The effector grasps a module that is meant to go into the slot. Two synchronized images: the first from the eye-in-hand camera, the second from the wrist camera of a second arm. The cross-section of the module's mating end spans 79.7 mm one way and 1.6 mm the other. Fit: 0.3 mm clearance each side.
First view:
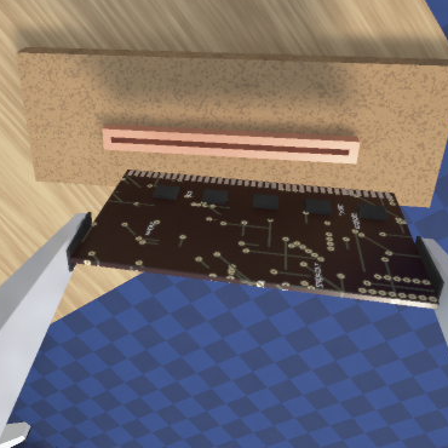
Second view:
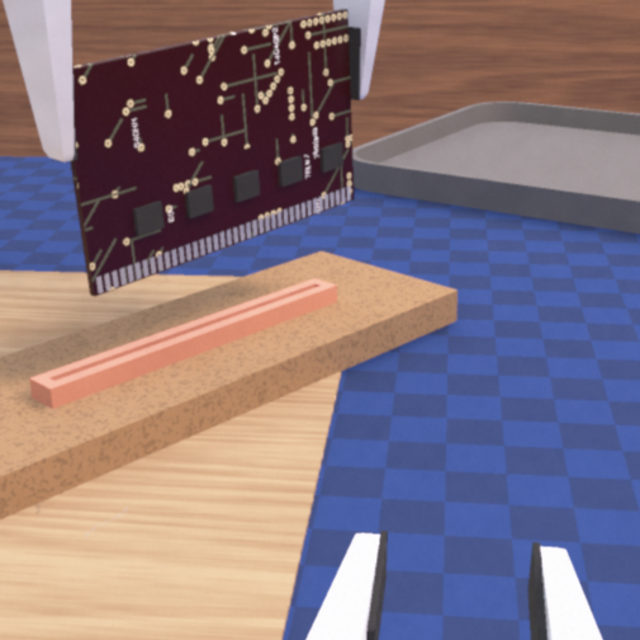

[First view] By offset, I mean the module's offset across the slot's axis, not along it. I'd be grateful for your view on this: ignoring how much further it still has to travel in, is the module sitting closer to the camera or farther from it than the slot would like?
farther
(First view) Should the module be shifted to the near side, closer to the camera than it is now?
Yes
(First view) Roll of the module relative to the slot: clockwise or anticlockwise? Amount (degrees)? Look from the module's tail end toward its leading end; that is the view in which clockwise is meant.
0°
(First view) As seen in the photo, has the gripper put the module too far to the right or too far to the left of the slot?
It has put it too far to the right.
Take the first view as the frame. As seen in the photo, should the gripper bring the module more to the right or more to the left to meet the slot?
It should bring it more to the left.
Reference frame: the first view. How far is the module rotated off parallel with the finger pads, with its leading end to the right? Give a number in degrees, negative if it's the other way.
3
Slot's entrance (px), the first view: (226, 146)
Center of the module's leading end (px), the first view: (254, 182)
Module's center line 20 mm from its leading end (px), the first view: (249, 218)
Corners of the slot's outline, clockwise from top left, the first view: (114, 137), (345, 149), (344, 155), (114, 142)
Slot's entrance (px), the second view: (197, 327)
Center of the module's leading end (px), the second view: (234, 243)
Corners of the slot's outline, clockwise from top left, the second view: (53, 376), (311, 284), (317, 286), (59, 379)
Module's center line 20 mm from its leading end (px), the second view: (227, 157)
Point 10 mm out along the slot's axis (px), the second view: (195, 286)
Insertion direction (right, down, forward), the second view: [0.01, 0.91, 0.41]
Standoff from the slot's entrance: 18.7 mm
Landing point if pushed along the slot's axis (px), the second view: (237, 319)
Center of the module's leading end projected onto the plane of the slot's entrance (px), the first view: (254, 156)
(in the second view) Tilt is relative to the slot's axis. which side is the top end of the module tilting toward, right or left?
left
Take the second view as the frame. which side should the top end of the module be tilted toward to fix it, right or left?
right
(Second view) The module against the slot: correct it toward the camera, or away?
toward the camera
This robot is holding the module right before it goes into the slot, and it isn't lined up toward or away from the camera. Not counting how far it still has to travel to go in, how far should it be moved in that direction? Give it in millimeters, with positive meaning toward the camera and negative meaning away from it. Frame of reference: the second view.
+3.7 mm
